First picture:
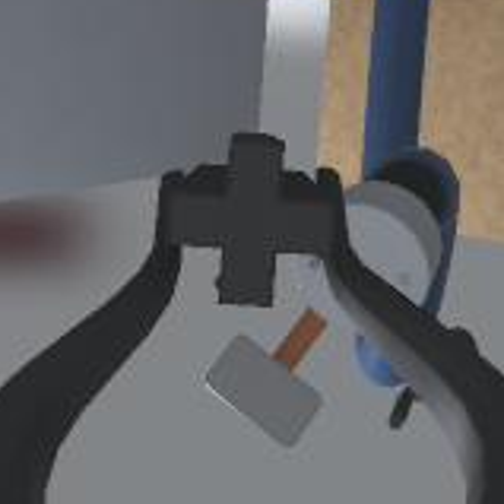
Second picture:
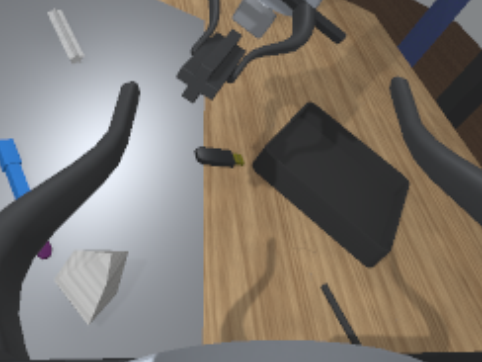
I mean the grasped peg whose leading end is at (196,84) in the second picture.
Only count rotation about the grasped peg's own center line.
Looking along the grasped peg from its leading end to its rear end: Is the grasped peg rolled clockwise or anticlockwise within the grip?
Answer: anticlockwise
